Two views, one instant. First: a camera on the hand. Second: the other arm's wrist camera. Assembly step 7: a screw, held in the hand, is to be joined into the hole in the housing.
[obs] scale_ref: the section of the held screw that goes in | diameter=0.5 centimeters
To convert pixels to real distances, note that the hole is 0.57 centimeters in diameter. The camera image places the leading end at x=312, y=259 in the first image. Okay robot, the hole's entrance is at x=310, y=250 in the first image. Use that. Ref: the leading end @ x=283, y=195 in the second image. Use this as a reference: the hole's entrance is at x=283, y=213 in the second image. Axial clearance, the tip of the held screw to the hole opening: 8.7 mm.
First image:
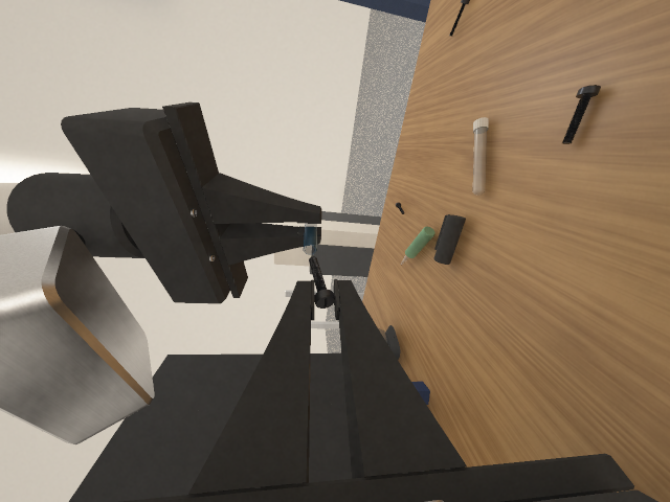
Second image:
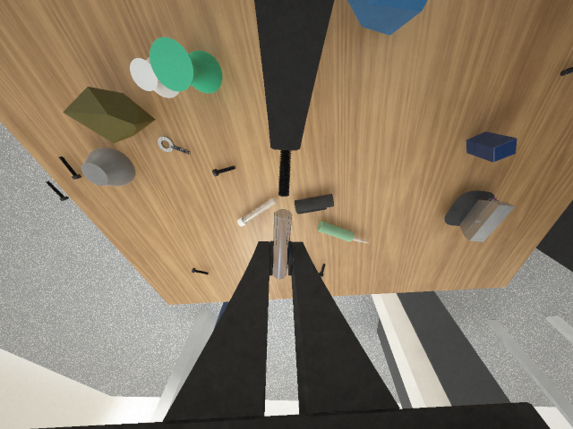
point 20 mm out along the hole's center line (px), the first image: x=309, y=273
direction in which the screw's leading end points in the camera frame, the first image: [-0.27, -0.62, 0.74]
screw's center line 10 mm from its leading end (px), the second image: x=284, y=172
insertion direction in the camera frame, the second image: [-0.06, 0.82, 0.56]
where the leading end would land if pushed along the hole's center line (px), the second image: x=282, y=211
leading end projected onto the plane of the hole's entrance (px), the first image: x=312, y=250
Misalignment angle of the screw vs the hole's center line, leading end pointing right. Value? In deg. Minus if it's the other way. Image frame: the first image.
-11
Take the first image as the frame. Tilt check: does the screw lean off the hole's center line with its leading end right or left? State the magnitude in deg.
left, 11°
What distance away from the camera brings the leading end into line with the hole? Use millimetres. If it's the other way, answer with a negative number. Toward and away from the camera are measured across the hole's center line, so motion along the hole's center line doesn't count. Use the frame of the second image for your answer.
-2
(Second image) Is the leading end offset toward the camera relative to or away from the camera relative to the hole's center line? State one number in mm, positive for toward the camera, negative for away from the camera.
-2
